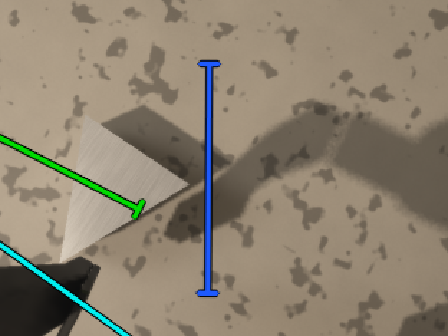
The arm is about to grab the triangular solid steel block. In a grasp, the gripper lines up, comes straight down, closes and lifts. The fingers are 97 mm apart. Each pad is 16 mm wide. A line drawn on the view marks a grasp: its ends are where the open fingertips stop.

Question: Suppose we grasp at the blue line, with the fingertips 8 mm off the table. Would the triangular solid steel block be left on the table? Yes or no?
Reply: Yes
